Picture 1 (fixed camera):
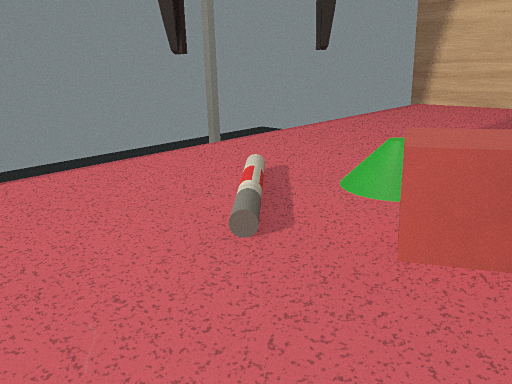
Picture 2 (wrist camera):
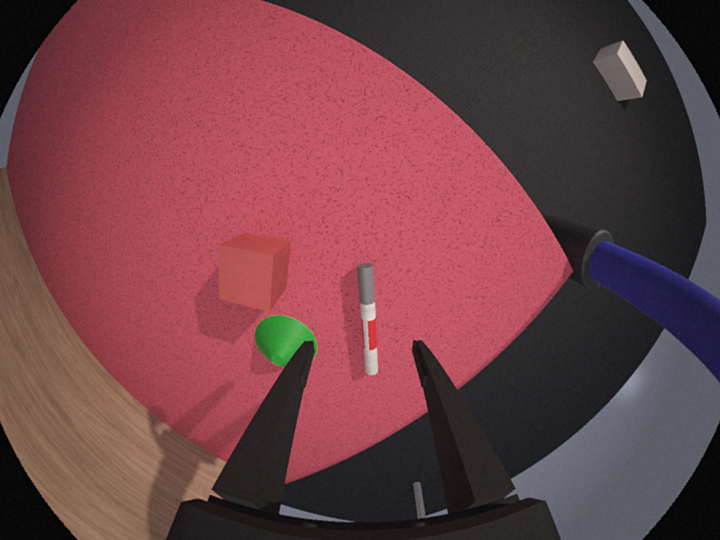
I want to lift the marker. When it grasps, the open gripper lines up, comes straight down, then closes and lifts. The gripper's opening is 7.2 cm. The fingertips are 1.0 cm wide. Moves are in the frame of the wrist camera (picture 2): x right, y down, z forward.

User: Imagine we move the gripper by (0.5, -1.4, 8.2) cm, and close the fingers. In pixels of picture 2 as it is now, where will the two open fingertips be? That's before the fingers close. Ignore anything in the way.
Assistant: (332, 310) and (400, 309)

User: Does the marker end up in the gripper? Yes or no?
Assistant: No
